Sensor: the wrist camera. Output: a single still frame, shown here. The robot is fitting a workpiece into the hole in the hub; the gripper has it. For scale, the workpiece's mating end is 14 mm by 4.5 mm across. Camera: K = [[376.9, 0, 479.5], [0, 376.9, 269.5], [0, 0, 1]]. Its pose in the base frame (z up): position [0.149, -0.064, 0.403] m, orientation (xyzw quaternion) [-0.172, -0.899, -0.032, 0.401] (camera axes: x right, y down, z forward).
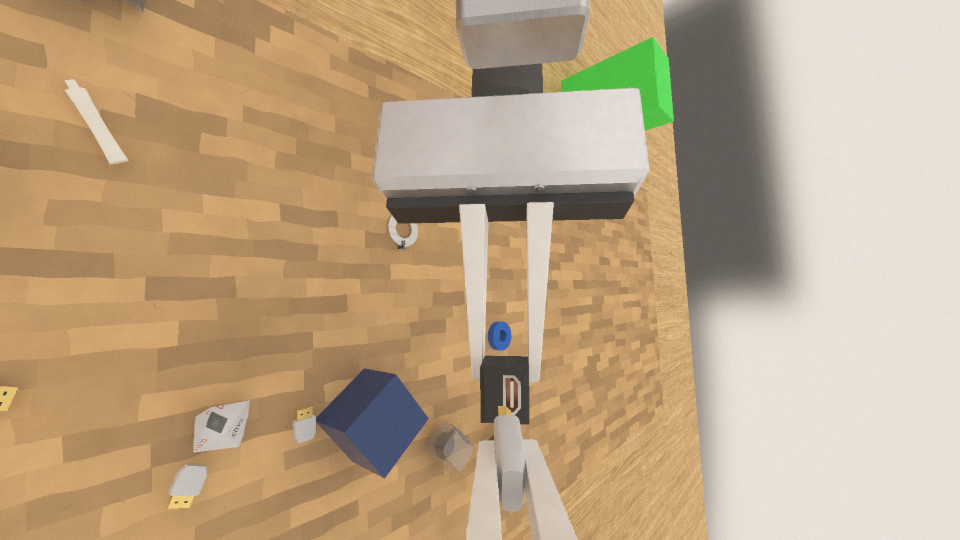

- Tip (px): [504, 422]
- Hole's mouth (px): [511, 395]
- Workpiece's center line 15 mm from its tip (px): [508, 453]
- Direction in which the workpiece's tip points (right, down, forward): [-0.01, -0.26, 0.97]
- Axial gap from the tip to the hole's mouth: 28.7 mm
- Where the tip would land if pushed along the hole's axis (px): [507, 395]
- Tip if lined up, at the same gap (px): [510, 422]
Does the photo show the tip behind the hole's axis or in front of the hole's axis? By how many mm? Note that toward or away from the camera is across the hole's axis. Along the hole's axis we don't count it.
0.3 mm behind
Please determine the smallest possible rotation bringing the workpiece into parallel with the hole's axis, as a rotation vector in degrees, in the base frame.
[10, 2, -12]
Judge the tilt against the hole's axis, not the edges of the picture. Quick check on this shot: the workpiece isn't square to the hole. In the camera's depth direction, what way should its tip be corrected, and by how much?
Away from the camera, 14°
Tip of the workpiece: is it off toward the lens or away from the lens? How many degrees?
Toward the lens, 14°
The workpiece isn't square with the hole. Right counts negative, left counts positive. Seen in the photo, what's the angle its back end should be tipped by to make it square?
8°
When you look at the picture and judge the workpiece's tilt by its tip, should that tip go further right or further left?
The tip should go further right.
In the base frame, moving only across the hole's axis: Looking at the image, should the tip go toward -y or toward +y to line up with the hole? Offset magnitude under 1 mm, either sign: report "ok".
ok
